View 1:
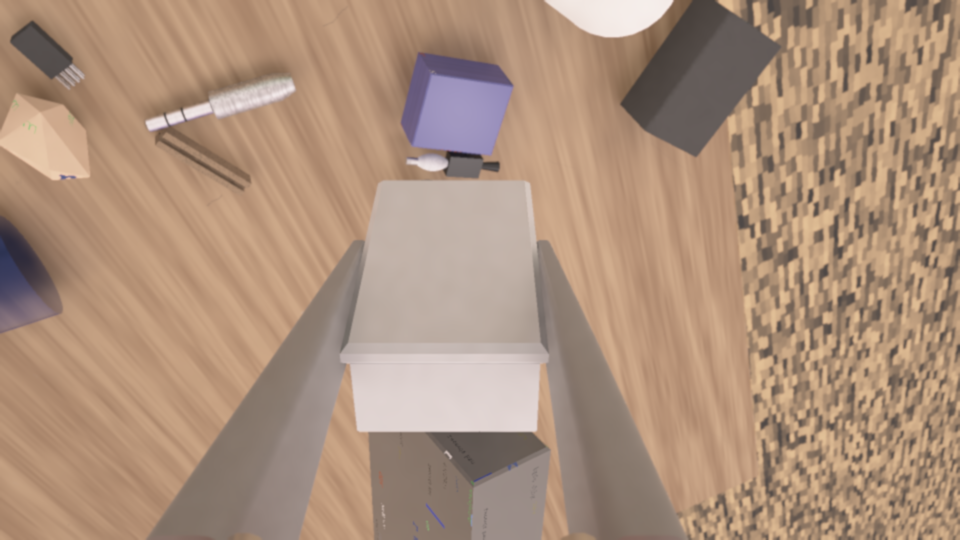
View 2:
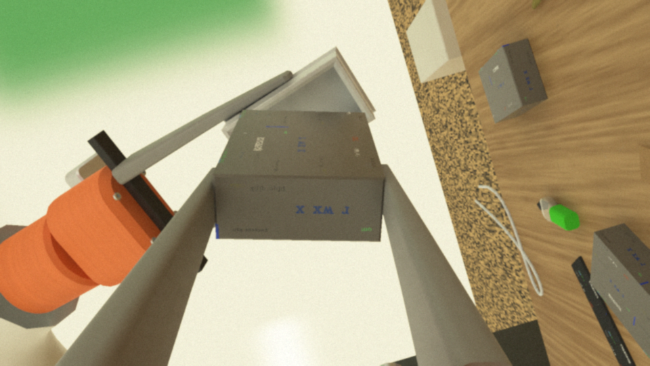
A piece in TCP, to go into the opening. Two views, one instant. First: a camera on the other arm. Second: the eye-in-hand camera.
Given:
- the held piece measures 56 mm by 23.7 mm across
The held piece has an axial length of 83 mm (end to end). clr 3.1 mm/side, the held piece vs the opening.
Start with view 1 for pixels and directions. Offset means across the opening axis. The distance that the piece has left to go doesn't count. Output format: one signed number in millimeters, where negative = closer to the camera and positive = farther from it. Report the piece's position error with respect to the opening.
4
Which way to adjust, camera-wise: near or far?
Near.
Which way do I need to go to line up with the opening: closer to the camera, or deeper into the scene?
Closer to the camera.
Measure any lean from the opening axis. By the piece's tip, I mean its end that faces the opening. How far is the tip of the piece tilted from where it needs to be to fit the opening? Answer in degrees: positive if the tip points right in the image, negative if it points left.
+2°
